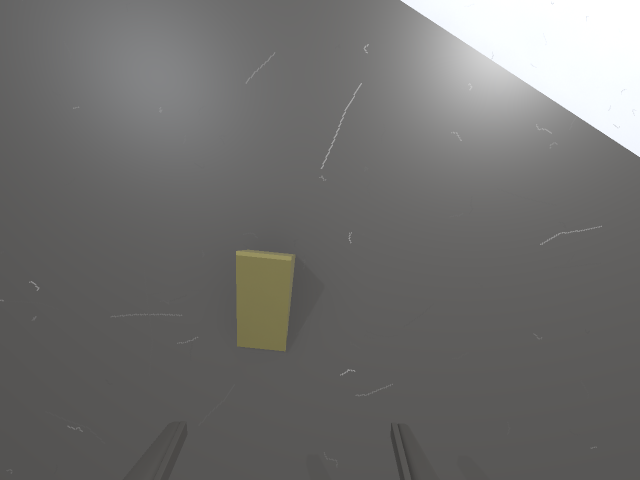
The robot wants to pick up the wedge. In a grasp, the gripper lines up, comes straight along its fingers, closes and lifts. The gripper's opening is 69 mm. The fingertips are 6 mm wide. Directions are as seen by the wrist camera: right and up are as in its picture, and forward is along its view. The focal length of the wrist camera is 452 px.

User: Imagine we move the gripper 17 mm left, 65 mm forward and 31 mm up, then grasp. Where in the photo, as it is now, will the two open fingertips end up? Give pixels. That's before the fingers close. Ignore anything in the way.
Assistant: (191, 307) and (333, 308)

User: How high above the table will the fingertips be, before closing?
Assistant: 31 mm

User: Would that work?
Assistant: No.

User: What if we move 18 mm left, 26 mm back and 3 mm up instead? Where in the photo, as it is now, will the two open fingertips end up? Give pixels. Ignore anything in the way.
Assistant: (96, 456) and (340, 457)

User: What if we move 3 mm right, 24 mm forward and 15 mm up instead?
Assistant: (213, 362) and (389, 363)

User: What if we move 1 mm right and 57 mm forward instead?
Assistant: (226, 376) and (374, 377)
